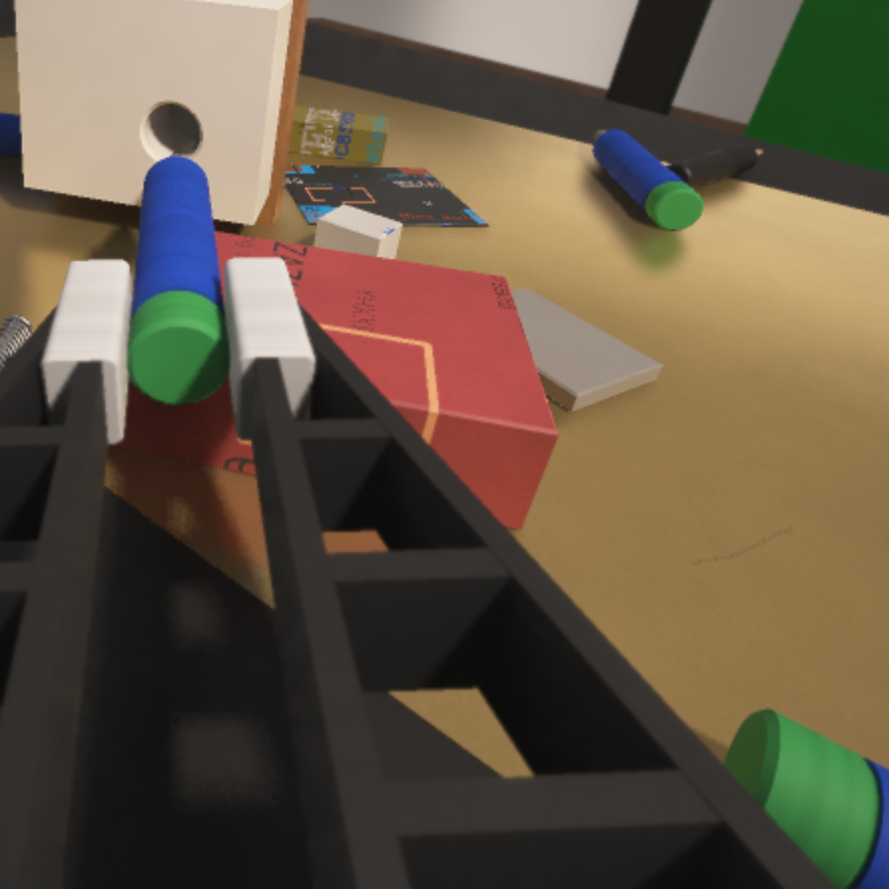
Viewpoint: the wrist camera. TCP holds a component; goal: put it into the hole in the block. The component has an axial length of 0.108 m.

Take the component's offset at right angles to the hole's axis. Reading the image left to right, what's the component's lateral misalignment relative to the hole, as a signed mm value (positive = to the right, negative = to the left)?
+4 mm

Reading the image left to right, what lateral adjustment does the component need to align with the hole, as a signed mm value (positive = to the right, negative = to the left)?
-4 mm

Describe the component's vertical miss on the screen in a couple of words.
Too far down

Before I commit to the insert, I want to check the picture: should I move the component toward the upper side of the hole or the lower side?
Move it toward the upper side in the picture.

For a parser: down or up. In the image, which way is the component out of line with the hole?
down

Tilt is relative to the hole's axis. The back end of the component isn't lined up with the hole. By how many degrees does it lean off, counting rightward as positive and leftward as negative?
+16.4°
